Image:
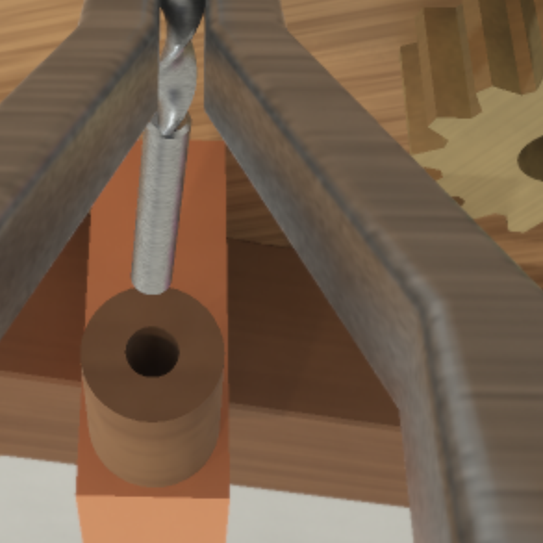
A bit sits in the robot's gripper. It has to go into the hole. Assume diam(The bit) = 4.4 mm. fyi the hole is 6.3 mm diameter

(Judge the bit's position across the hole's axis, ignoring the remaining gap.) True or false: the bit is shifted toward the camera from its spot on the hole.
False
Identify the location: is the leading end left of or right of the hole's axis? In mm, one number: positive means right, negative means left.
0.1
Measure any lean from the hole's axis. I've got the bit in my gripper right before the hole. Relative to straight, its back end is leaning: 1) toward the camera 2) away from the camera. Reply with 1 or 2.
2
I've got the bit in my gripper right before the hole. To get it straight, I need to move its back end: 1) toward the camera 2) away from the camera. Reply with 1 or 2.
1
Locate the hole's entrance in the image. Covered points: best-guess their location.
(152, 351)
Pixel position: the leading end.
(151, 279)
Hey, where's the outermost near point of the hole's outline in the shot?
(153, 377)
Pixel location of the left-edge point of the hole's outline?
(125, 352)
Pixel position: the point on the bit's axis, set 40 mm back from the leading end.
(178, 25)
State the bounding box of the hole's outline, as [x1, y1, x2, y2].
[125, 326, 179, 377]
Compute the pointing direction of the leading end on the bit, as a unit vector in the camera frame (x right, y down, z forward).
[-0.05, 0.71, 0.70]
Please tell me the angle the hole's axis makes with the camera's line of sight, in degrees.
23.9 degrees
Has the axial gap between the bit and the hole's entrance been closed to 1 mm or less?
No
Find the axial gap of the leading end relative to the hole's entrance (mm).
16.5 mm
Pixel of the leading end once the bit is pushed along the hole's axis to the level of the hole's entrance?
(152, 344)
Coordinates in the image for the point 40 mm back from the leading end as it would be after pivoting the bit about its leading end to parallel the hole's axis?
(146, 61)
